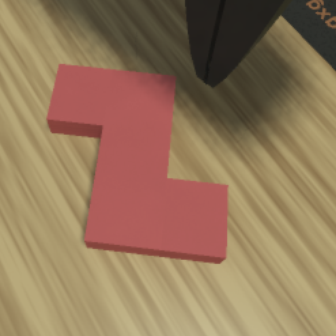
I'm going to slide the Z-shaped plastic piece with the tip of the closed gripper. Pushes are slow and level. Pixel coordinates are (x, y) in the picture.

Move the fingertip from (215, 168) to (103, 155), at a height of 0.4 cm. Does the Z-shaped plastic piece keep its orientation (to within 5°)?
Yes.

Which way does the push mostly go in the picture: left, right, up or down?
left
